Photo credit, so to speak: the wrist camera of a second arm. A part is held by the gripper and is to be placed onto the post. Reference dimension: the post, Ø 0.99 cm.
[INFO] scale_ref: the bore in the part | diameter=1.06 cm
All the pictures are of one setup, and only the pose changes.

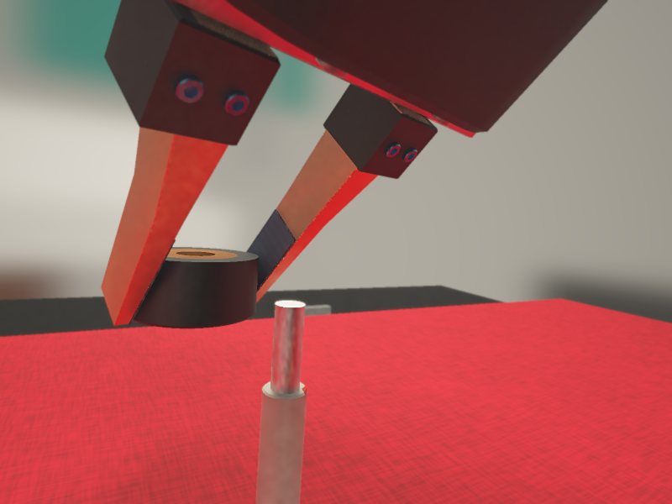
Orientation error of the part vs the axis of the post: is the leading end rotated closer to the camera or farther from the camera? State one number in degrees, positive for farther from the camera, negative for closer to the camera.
0

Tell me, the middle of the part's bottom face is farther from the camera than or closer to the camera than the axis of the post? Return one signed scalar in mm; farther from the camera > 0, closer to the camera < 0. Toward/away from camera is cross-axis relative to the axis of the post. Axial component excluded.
-13.4

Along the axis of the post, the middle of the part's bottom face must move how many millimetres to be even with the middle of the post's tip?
0.1 mm

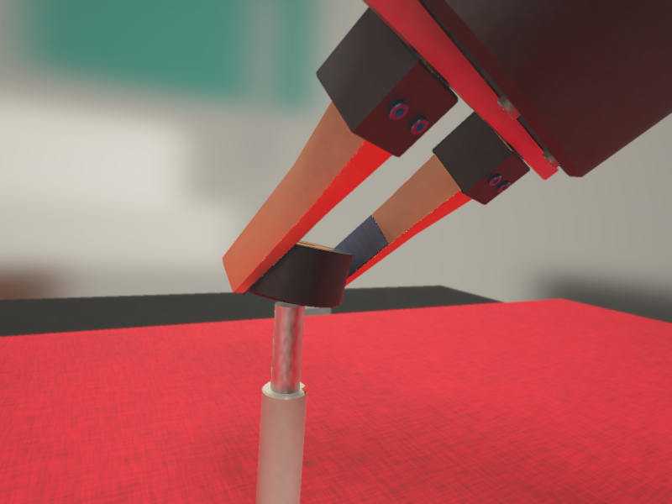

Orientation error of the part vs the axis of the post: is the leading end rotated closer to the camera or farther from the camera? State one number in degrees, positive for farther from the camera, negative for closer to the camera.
-2

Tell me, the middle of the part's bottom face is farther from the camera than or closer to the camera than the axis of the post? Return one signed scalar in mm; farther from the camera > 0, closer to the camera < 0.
-3.6

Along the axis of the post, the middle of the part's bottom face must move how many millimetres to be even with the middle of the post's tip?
4.4 mm

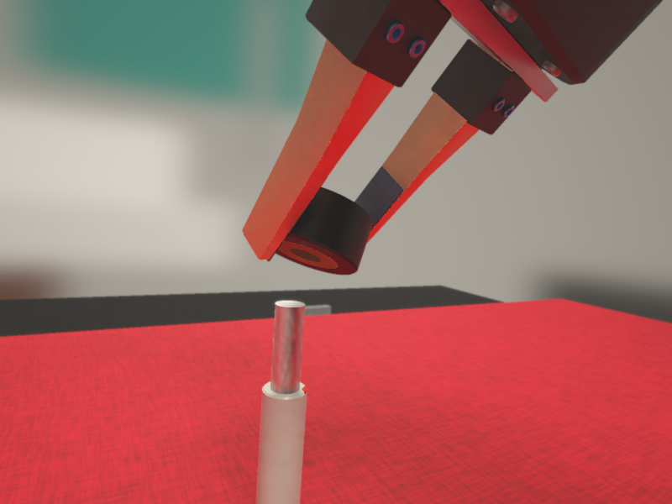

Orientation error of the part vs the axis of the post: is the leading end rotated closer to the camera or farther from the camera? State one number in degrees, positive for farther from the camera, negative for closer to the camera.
-20

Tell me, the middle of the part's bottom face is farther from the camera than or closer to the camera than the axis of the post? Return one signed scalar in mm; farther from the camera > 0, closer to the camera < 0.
-3.6

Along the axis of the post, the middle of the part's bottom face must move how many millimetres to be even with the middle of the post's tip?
16.9 mm

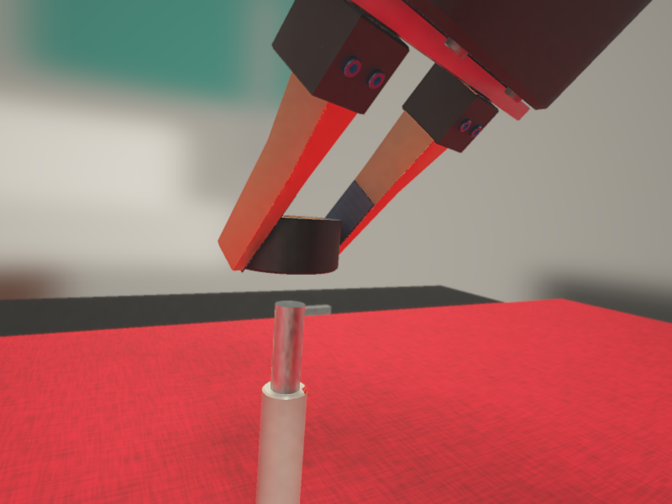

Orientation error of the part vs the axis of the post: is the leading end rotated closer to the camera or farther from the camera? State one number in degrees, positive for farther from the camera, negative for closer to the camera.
+1

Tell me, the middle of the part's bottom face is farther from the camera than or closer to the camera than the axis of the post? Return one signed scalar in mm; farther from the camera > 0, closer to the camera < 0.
+3.5

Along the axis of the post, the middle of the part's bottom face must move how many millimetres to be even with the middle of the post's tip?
12.1 mm

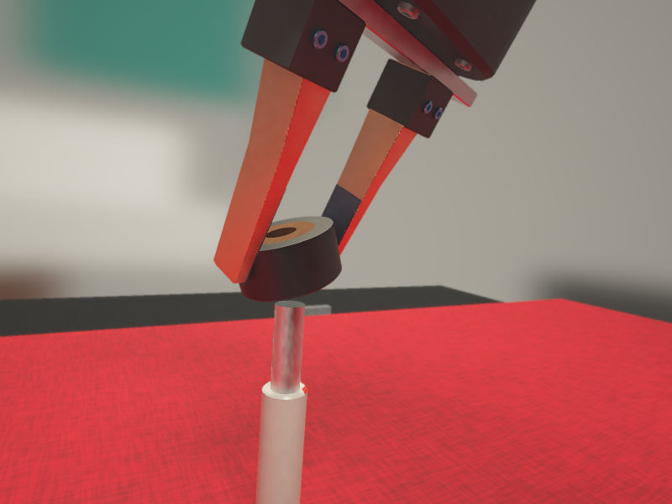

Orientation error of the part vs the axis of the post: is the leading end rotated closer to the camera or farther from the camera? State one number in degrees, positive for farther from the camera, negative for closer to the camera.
+12

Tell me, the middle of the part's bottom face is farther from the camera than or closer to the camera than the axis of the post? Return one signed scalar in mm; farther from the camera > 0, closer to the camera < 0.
+4.0

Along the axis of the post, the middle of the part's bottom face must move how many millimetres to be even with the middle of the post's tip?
7.8 mm

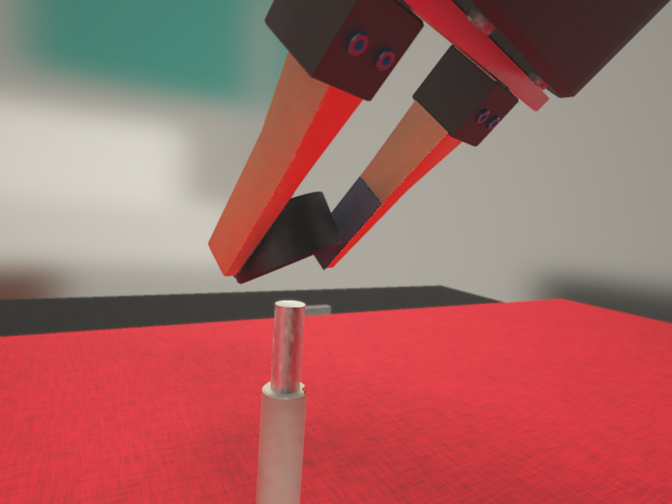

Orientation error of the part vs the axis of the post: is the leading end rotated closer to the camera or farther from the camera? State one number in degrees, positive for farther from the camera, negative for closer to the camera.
-7

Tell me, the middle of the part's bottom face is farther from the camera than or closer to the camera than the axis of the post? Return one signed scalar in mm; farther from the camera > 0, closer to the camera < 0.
-6.7

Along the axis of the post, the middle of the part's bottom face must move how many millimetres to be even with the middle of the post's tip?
14.5 mm

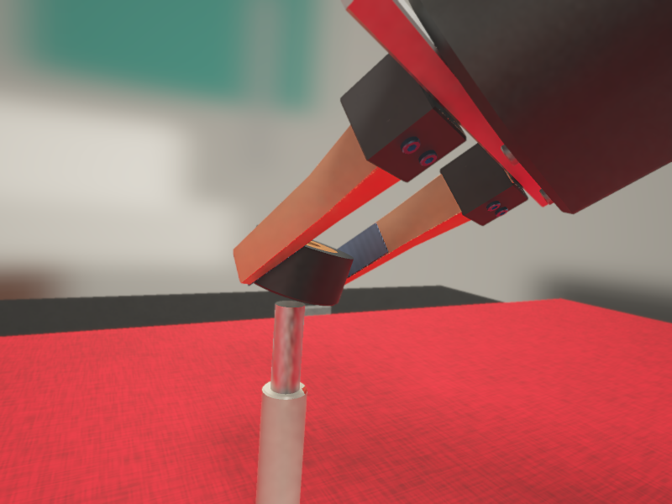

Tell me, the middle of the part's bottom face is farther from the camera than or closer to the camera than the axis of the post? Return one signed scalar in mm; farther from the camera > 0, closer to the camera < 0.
+5.9

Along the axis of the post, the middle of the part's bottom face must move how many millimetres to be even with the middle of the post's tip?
4.5 mm

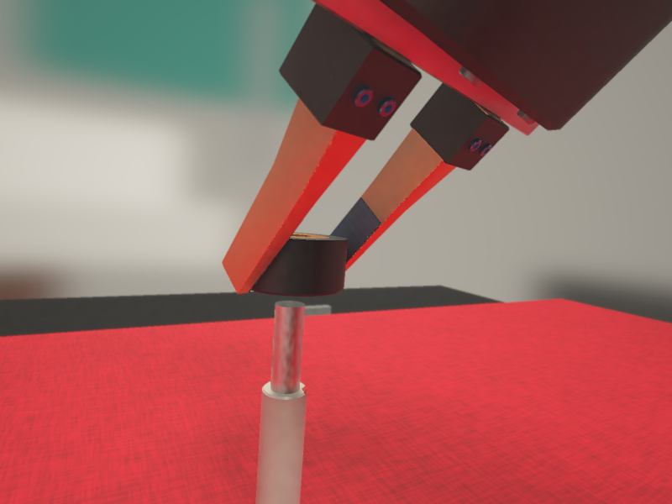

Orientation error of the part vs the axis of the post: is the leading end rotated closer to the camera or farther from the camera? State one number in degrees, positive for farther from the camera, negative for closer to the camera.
0

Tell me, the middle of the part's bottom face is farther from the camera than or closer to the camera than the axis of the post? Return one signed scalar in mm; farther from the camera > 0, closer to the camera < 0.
0.0

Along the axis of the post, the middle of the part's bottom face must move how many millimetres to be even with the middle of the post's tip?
6.2 mm
